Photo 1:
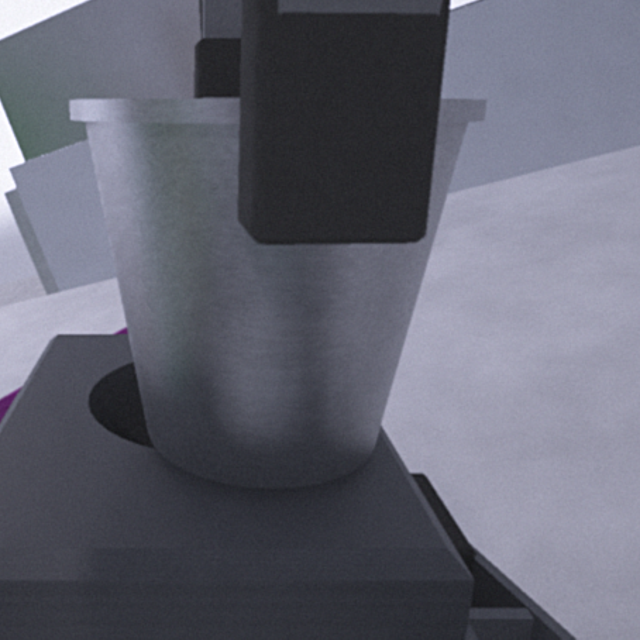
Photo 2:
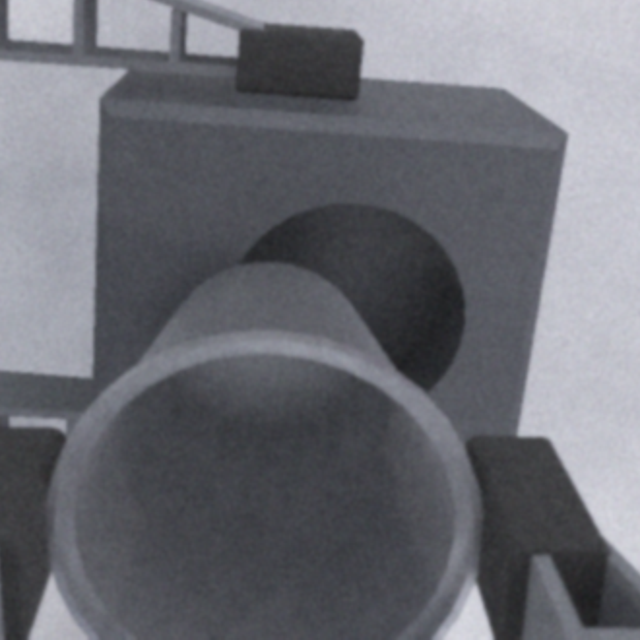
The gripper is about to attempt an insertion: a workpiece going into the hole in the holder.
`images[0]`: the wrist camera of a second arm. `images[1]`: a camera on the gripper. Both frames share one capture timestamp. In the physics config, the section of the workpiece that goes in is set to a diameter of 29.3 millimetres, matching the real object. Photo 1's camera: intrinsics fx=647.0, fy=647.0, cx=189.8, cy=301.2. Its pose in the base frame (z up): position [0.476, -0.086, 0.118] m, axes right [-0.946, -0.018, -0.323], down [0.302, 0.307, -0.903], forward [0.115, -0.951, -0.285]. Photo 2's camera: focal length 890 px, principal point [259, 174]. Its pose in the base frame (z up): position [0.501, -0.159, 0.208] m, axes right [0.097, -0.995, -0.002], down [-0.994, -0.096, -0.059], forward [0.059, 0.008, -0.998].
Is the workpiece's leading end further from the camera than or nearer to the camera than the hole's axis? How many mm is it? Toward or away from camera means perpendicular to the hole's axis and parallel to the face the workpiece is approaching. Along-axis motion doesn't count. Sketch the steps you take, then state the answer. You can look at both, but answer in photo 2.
Photo 2: leading end at [266, 355], hole at [345, 318]
Photo 1: leading end at [259, 425], hole at [207, 394]
Let g be the gap along the axis, d the offset away from photo 2's camera, and s the offset to the right in photo 2
s ≈ -11.9 mm
In photo 2 it looks 3.4 mm out along the axis: 0.42 g + 0.9 d + 0.1 s = 3.4
In photo 1 it looks -4.0 mm out along the axis: 0.91 g + 0.08 d + 0.41 s = -4.0
Solving: g = 0.5 mm, d = 4.8 mm
Final answer: further, 4.8 mm
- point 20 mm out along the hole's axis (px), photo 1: [208, 262]
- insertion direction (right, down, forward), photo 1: [0.00, 0.96, 0.29]
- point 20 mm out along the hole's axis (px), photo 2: [357, 386]
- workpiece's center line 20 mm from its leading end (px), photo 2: [265, 430]
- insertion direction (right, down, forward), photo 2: [0.01, -0.27, 0.96]
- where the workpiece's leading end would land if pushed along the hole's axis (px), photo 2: [266, 354]
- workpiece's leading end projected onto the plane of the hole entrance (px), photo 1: [259, 429]
